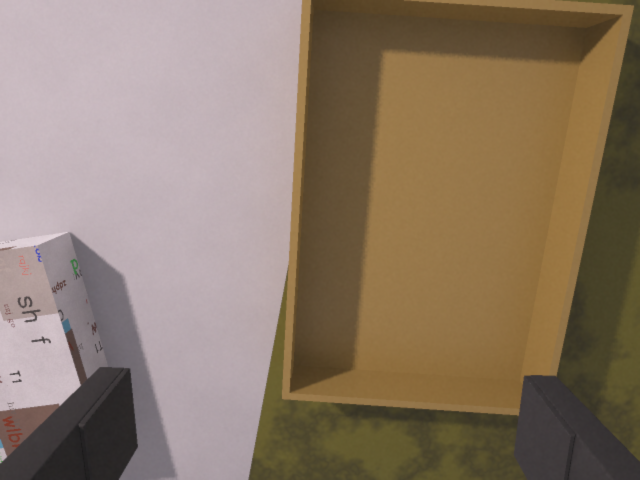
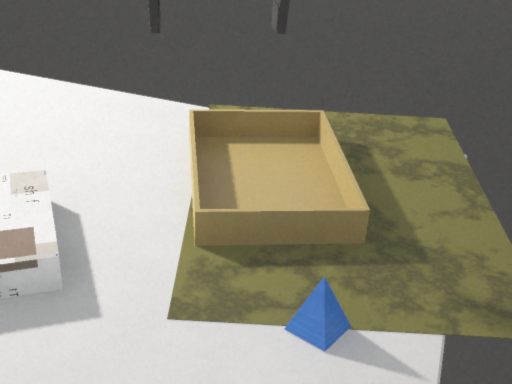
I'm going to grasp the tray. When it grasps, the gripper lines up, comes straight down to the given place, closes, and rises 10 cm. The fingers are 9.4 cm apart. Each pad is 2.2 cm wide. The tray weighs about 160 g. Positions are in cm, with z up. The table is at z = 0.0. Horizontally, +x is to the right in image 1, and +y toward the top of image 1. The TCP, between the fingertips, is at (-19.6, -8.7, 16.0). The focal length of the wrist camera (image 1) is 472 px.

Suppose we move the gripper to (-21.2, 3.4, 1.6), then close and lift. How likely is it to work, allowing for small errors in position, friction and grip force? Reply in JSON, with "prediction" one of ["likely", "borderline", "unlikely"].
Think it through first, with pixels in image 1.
Open fingertips: (198, 8) and (394, 9)
Their height above the table: 1.6 cm
Way in: a finger hits the tray at (399, 0).
Answer: {"prediction": "unlikely"}

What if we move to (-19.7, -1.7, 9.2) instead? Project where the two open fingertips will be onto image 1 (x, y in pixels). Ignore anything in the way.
(191, 116) and (461, 119)

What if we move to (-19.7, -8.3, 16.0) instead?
(131, 393) and (518, 401)

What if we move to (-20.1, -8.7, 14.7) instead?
(137, 380) and (482, 386)

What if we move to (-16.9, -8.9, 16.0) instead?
(244, 416) and (629, 423)

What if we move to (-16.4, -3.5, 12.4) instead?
(277, 181) and (603, 185)

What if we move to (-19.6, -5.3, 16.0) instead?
(120, 279) and (533, 285)
